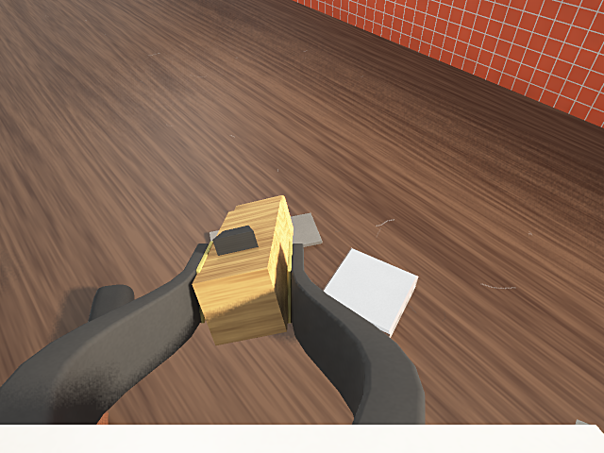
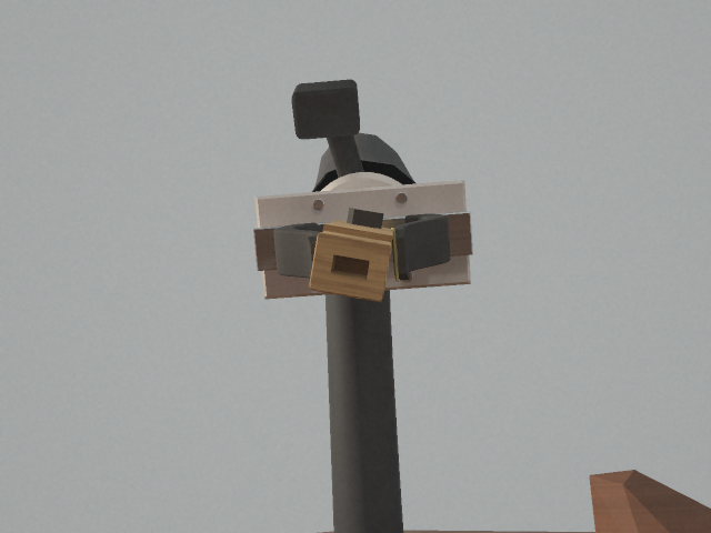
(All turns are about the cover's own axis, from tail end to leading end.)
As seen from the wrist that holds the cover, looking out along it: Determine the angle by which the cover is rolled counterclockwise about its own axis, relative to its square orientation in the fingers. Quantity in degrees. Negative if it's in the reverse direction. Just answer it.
14.0
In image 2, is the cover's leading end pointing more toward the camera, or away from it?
Toward
